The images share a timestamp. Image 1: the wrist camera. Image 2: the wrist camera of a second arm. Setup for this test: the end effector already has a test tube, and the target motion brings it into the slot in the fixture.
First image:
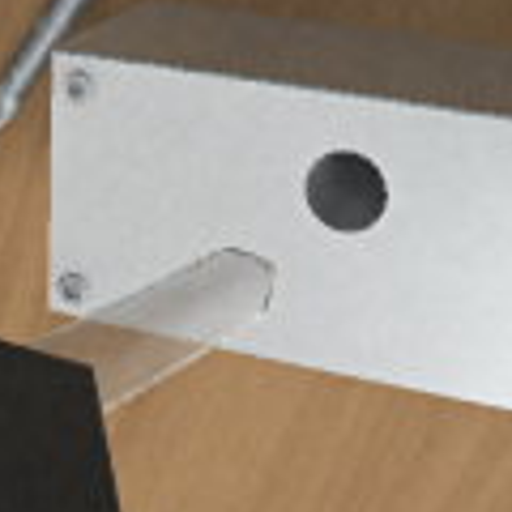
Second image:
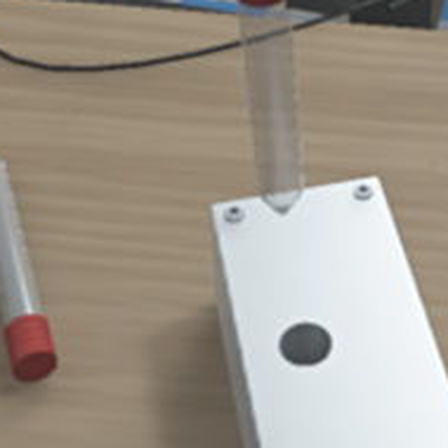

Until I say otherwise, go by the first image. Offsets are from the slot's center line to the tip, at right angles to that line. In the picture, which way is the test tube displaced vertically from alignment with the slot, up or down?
Up

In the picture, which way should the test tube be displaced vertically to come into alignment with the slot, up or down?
Down

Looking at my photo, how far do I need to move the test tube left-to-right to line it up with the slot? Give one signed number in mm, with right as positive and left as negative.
-2.5 mm

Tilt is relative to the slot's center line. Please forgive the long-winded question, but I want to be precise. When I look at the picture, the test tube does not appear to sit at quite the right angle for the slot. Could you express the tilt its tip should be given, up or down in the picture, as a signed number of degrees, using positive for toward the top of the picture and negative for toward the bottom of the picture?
+4°

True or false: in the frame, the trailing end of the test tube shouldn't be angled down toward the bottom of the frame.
False

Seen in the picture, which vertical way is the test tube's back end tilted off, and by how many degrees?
Up, 4°

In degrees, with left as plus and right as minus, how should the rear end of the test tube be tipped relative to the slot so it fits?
-8°

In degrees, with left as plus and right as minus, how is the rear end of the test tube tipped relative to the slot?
+8°

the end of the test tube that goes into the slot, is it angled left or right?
right
